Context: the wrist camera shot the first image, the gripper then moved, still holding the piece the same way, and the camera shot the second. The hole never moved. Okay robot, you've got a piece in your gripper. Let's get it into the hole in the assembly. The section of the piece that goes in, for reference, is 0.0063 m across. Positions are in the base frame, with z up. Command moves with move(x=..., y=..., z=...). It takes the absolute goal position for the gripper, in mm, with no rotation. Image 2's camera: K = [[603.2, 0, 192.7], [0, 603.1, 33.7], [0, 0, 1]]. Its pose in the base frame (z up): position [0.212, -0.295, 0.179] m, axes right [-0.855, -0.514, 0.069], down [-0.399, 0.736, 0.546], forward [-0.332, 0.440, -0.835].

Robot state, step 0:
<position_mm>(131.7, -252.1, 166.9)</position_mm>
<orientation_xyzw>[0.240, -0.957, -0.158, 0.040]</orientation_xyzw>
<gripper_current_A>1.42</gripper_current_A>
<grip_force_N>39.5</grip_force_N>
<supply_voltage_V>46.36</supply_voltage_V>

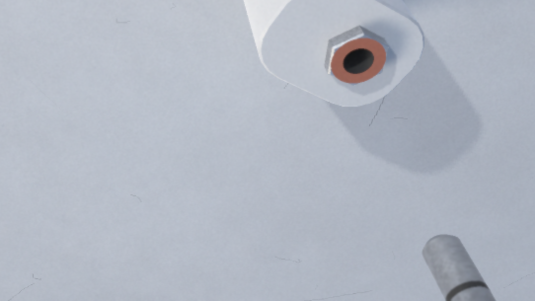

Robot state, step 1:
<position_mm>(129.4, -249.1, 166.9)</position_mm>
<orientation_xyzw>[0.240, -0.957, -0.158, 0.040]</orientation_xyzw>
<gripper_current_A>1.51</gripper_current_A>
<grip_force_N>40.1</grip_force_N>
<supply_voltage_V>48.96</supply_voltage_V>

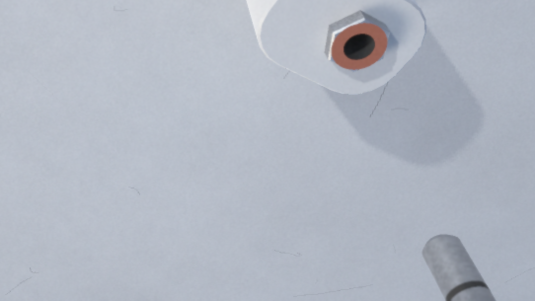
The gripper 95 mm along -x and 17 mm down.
move(x=34.4, y=-249.1, z=149.9)
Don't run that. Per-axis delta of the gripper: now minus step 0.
(-2.3, 3.0, 0.0)
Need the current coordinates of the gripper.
(129.4, -249.1, 166.9)
